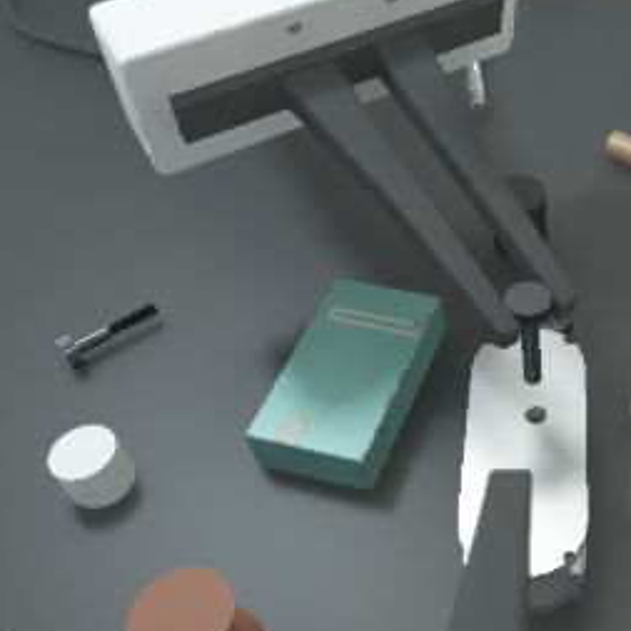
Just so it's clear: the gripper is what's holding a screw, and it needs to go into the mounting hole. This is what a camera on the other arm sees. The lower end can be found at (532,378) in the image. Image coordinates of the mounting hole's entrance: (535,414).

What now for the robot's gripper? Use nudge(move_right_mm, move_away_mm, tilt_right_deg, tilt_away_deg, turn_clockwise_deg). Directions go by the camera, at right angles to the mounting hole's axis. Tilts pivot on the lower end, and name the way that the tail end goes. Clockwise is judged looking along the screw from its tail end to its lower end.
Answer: nudge(0.2, -0.7, 0, -3, 0)
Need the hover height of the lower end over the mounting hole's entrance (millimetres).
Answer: 19 mm
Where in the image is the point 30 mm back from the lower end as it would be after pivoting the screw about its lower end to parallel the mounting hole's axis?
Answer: (529,317)
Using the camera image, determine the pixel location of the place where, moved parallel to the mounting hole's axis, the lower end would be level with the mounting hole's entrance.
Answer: (535,412)
